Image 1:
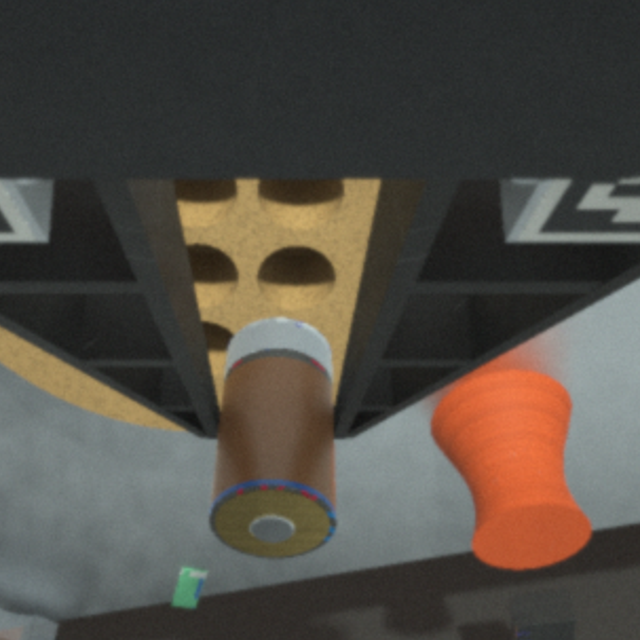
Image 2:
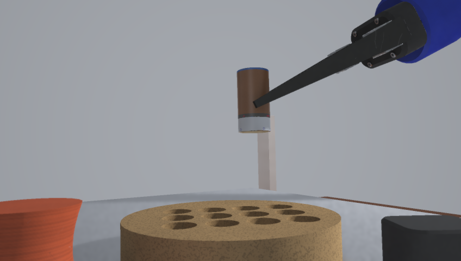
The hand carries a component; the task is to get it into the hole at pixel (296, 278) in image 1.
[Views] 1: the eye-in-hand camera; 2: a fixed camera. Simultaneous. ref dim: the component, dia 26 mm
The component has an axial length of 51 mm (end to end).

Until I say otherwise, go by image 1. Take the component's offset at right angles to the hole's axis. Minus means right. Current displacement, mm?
5 mm
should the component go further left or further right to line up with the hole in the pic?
further right
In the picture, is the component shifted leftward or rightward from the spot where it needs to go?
It's shifted leftward.
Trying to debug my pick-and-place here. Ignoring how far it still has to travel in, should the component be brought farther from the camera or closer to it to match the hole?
Farther
